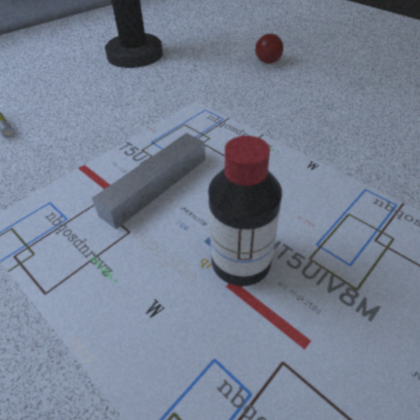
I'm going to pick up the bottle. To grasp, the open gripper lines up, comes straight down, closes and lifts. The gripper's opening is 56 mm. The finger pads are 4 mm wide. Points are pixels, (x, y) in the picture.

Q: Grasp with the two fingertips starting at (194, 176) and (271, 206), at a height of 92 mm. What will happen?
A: It slips out of the fingers as they lift.
